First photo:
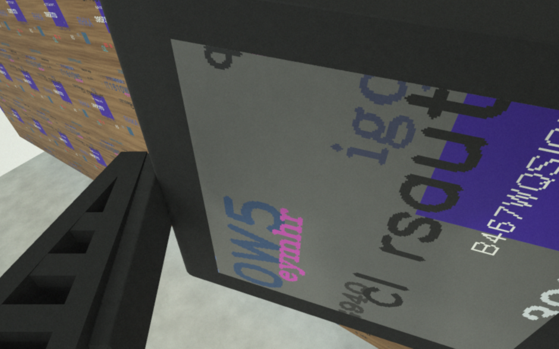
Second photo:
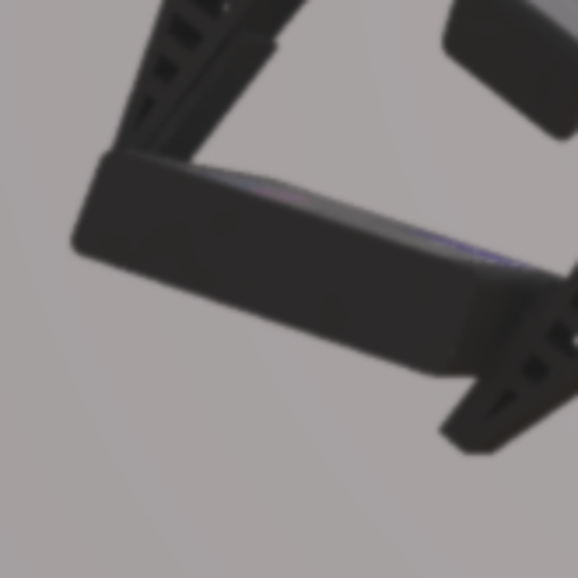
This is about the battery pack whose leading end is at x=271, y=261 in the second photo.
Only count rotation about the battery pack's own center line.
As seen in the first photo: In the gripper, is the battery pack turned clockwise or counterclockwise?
Clockwise
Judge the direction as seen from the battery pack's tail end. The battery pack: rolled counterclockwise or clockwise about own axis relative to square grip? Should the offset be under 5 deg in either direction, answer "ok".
Clockwise
